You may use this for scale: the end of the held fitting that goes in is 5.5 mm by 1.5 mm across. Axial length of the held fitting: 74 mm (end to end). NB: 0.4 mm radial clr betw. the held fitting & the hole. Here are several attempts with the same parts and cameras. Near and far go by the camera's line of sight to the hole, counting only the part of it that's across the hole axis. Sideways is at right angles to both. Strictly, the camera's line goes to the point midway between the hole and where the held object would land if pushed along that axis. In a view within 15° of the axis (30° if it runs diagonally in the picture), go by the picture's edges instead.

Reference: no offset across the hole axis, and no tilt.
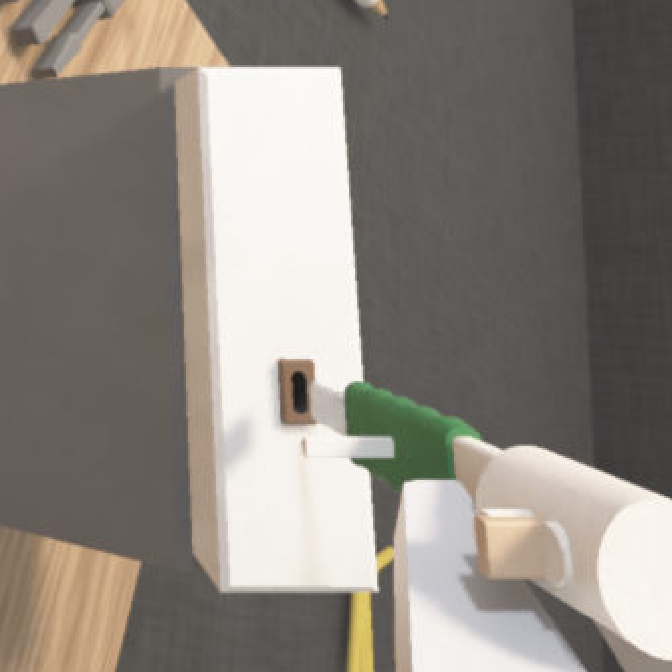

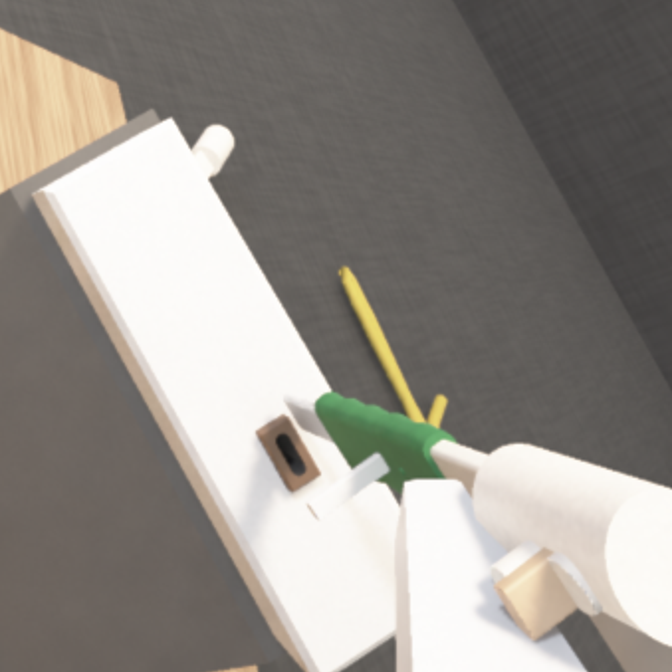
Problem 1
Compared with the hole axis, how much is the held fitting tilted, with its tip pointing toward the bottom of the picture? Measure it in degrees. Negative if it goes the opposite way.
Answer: +1
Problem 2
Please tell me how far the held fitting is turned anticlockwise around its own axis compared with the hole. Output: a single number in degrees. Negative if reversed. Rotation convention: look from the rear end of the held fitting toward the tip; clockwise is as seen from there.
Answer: +2
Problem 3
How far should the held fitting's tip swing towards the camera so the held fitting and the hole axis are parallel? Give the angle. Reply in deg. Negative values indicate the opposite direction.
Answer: -1
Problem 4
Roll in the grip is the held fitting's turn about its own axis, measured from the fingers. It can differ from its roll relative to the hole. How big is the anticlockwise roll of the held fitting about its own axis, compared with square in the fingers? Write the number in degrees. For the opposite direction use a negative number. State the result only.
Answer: +31
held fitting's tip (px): x=295, y=411
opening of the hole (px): x=290, y=454
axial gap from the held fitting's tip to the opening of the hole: 2 mm

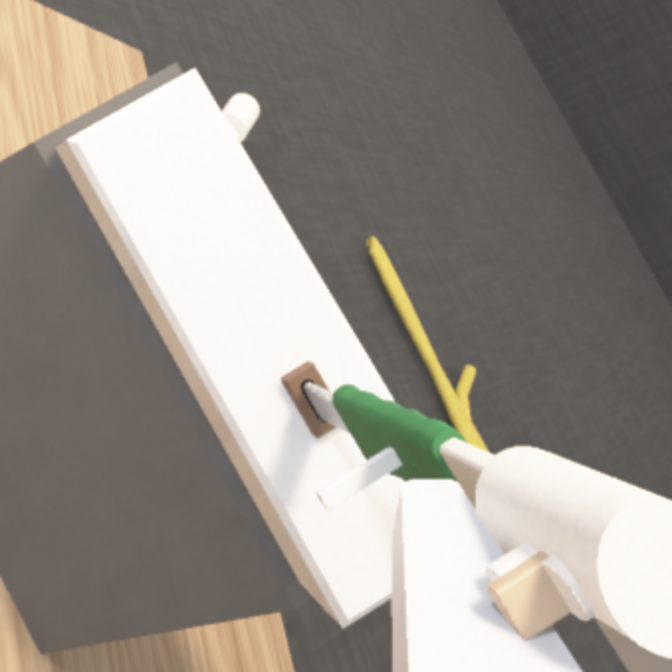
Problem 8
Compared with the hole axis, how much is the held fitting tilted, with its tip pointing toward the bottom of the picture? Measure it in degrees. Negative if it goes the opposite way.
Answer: 0
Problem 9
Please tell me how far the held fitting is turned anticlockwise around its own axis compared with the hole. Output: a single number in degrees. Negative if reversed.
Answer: 0
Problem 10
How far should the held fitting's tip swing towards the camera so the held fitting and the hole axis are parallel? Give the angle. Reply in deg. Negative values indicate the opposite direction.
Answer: 0
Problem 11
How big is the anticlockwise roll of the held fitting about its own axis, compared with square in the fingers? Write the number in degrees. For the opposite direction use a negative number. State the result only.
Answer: +29
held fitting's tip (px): x=316, y=400
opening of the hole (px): x=316, y=400
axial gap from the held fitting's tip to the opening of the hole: 0 mm

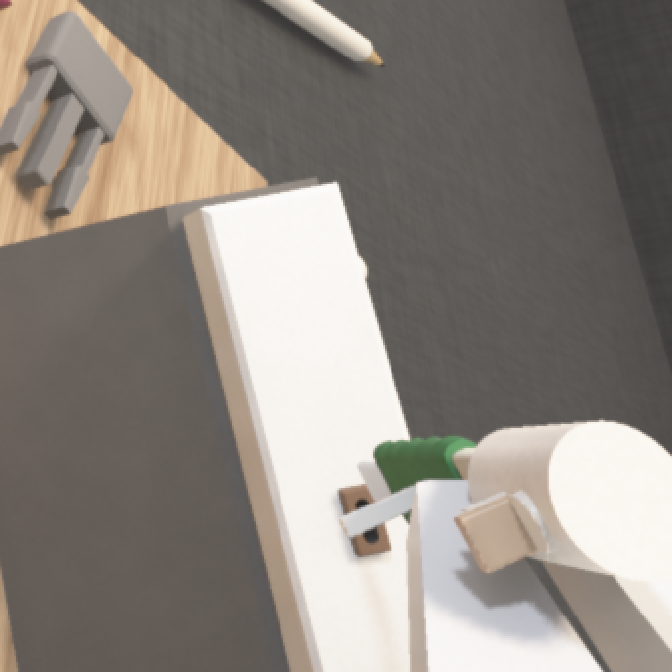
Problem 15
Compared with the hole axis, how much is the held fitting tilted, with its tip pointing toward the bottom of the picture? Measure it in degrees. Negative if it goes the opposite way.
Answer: +5
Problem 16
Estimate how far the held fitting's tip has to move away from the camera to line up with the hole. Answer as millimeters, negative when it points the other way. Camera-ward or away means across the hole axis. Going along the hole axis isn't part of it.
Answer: +6
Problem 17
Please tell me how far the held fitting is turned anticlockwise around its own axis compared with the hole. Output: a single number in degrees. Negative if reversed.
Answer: +12
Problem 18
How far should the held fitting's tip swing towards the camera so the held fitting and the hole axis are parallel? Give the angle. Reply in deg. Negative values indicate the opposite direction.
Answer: +7
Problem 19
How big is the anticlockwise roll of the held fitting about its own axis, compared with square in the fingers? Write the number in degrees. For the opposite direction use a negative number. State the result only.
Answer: +21
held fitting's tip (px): x=369, y=481
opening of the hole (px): x=366, y=521
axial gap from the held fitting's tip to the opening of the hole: 12 mm

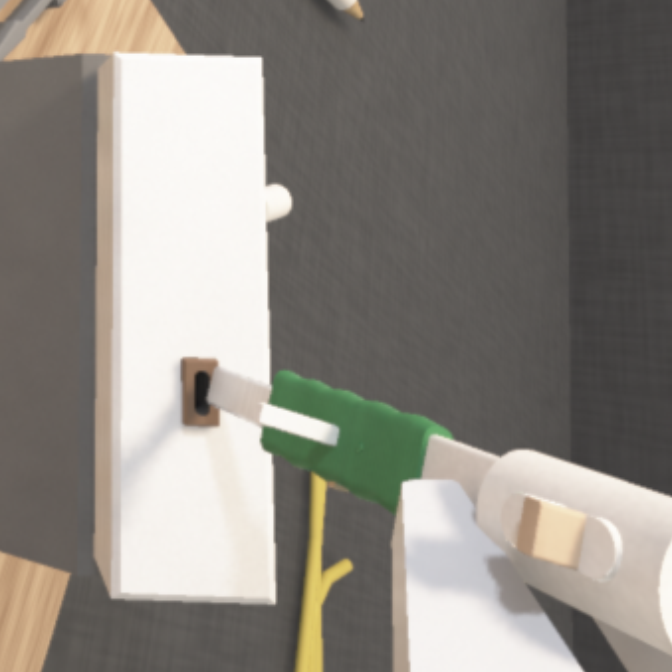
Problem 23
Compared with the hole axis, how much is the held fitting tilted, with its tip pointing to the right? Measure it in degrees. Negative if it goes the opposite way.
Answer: -15
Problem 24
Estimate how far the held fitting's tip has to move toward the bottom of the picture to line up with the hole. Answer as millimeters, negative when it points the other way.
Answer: +1
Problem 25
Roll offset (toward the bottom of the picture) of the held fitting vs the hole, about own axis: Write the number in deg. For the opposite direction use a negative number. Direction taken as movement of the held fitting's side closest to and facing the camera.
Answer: -16
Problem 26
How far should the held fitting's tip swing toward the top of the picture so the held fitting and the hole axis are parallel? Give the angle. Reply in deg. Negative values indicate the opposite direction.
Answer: -3
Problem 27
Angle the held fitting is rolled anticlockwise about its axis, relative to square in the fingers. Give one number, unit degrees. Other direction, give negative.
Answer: -18
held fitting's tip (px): x=214, y=385
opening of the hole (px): x=202, y=393
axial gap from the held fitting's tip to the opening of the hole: 2 mm

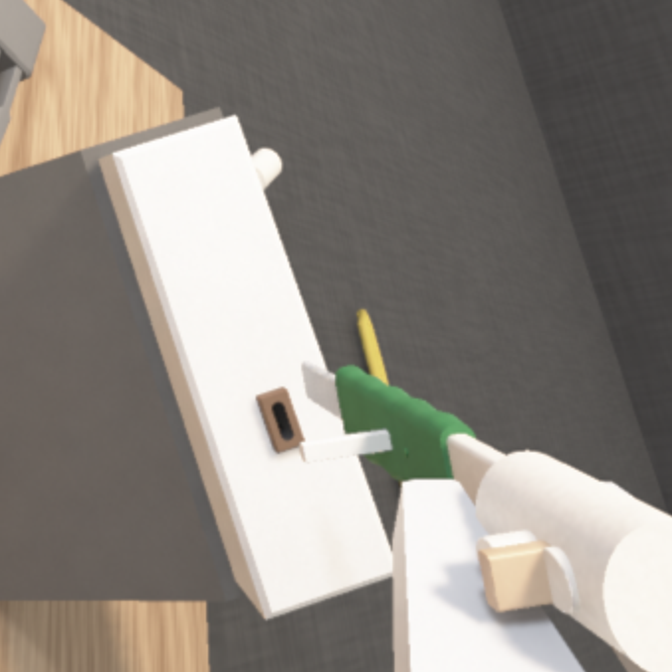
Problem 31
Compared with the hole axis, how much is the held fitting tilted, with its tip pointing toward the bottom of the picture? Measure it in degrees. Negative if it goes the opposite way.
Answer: -2
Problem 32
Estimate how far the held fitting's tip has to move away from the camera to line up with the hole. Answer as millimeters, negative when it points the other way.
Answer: +7
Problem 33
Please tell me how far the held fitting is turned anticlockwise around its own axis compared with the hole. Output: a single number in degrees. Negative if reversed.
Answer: -9
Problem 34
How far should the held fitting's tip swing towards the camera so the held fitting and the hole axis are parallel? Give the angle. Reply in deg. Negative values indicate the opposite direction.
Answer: -2
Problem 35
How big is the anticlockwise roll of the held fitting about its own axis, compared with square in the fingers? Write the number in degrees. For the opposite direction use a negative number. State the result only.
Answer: +8
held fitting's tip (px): x=308, y=379
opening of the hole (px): x=282, y=421
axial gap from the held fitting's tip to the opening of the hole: 23 mm

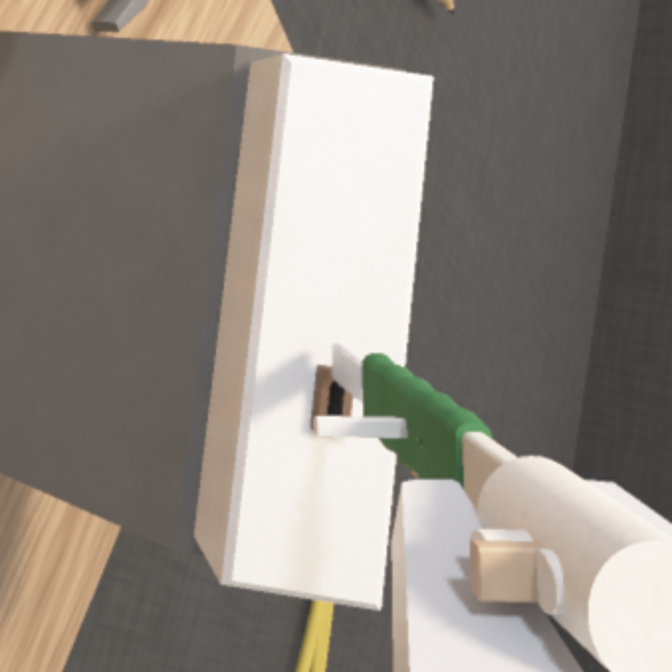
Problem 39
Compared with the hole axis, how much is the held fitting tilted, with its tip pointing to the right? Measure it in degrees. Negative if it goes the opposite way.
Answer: +3
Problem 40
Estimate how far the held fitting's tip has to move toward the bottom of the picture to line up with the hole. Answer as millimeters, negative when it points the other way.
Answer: +6
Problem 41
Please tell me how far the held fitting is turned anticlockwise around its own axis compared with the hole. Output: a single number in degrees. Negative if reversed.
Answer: +9
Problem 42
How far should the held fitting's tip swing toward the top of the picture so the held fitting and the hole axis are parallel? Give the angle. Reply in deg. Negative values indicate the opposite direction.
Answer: -2
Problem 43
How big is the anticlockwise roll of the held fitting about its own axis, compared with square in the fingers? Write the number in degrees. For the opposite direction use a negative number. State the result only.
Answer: 0
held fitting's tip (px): x=336, y=361
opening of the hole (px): x=335, y=402
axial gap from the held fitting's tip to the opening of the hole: 2 mm

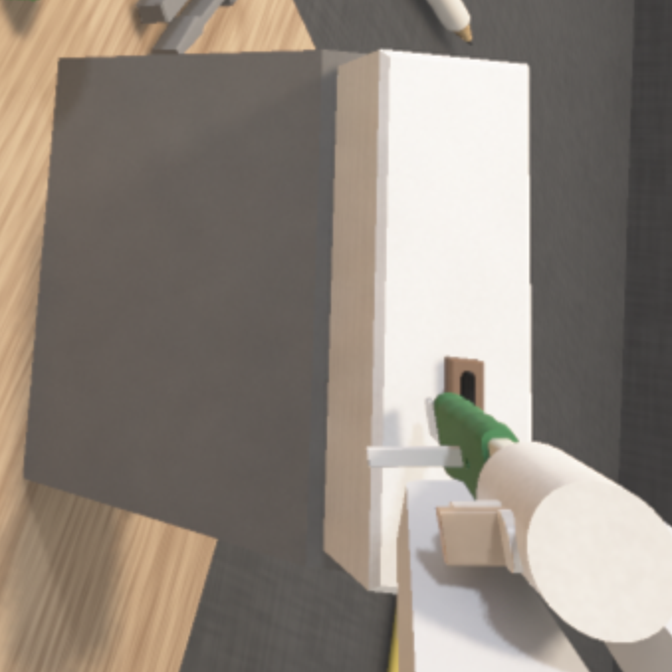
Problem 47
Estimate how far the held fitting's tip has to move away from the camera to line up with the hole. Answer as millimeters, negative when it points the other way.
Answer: +5
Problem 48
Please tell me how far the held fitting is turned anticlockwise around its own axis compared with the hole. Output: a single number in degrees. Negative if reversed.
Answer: +10
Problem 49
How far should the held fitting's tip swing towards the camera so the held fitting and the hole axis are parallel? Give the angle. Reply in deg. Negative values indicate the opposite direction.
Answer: +15
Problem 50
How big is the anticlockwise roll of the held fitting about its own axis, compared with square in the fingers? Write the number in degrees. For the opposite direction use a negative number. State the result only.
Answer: +4
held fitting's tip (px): x=432, y=417
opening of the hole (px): x=468, y=393
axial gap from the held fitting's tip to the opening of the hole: 2 mm
